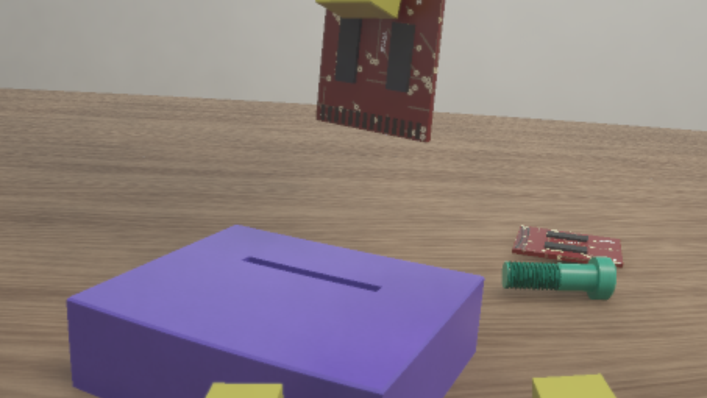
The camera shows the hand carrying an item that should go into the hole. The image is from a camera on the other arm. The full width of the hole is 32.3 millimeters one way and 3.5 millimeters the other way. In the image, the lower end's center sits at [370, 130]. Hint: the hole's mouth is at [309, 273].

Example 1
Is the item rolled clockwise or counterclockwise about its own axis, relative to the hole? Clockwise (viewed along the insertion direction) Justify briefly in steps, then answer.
Across its lower end, its midline runs from [317, 120] to [428, 142]
Matched to the hole, that would run from [309, 121] to [434, 141]
So it's rolled about 13° clockwise
=> Clockwise
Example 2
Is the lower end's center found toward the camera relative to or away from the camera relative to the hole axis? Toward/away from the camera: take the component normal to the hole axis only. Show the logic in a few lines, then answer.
Lower end at [370, 130], hole at [309, 273]
Gap along the axis ≈ 29.3 mm
Pushed straight in, it lands at [359, 256]
Its miss has a component of 21.0 px away from the camera
Scale that way ≈ 1.49 px/mm
Offset = 21.0 / 1.49 = 14.1 mm
=> Away
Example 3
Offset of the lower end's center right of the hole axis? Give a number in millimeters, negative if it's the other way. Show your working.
Lower end at [370, 130], hole at [309, 273]
Gap along the axis ≈ 29.3 mm
Pushed straight in, it lands at [359, 256]
Its miss has a component of 49.1 px right
Scale that way ≈ 4.5 px/mm
Offset = 49.1 / 4.5 = 10.9 mm
=> 10.9
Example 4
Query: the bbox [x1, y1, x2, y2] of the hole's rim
[240, 256, 382, 291]
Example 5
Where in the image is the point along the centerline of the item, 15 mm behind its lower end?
[376, 63]
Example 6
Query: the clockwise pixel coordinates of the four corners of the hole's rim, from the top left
[240, 260], [249, 256], [382, 286], [376, 291]
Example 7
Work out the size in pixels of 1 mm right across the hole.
4.7
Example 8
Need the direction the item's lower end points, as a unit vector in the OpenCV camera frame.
[-0.12, 0.98, 0.18]
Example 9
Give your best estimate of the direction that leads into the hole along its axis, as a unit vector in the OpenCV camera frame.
[-0.12, 0.98, 0.18]
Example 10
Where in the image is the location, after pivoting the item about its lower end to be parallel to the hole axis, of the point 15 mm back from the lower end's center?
[376, 63]
